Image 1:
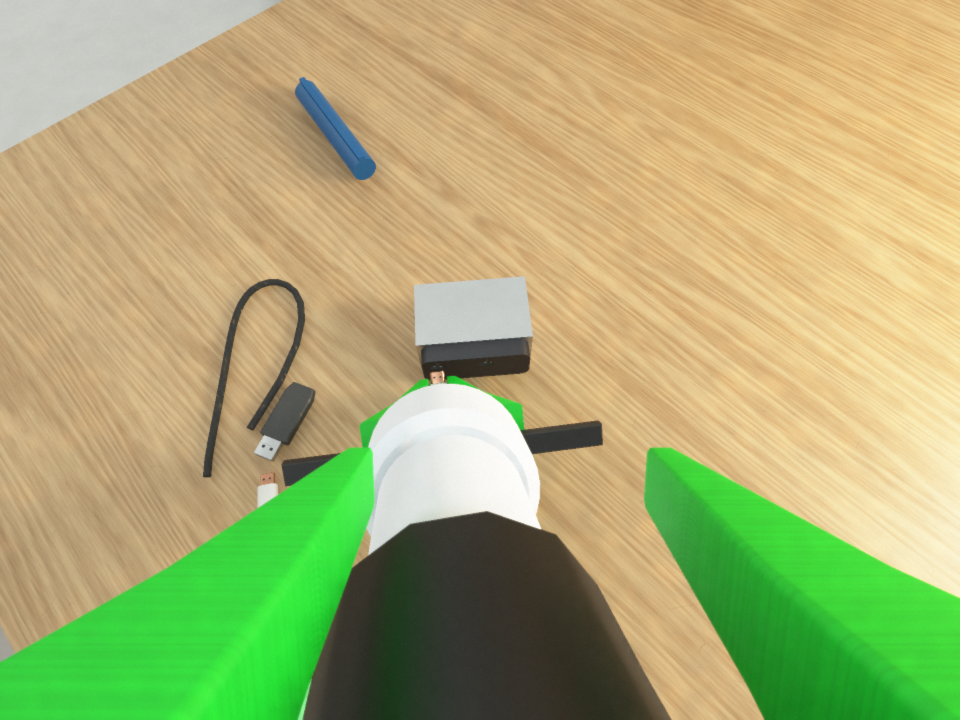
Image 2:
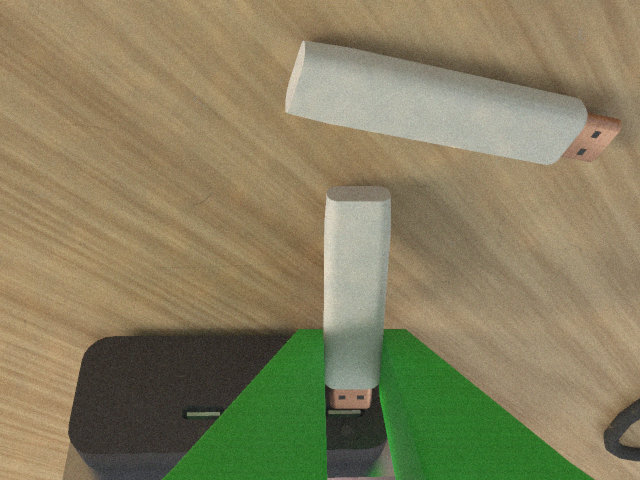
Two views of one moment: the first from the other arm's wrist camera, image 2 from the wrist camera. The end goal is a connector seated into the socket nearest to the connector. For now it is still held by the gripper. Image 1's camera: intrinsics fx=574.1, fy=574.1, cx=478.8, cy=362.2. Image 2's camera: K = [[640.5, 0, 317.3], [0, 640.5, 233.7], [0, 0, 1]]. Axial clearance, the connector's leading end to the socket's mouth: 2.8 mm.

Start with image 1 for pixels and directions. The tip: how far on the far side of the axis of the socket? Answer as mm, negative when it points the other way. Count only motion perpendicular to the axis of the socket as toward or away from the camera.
0

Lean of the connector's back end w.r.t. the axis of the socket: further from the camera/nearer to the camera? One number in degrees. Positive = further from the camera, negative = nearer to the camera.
20

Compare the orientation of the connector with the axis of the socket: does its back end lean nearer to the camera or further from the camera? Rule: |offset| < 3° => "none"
further

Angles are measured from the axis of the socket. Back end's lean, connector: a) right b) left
a

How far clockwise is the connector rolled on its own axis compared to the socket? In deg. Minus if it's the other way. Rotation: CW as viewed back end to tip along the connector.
3

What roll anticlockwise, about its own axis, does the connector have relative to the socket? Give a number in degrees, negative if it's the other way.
-3

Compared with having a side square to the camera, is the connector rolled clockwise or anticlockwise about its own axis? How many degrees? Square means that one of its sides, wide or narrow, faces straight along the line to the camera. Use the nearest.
Unclear from this view: somewhere between 19° clockwise and 14° anticlockwise. I'd look again from closer, or from another side.

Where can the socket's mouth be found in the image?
(438, 367)

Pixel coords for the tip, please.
(436, 371)

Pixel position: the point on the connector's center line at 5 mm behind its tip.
(437, 380)

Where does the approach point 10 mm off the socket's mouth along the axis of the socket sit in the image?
(438, 382)

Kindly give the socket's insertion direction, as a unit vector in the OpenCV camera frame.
[-0.07, -0.89, 0.45]

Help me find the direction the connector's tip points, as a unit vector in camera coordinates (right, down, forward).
[-0.12, -0.99, 0.12]

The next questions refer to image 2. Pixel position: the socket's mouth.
(344, 410)

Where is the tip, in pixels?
(350, 404)

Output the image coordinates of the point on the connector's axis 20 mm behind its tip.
(353, 328)

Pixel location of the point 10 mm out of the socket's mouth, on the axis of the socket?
(349, 390)

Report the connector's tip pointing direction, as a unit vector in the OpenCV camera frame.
[0.00, 0.85, 0.53]

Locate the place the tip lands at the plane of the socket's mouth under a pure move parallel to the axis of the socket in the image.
(349, 410)

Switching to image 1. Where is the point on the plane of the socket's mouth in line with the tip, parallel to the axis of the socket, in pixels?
(436, 367)

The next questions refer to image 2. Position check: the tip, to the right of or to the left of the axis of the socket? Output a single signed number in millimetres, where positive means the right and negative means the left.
1

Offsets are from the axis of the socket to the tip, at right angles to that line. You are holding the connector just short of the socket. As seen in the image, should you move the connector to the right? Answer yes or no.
No
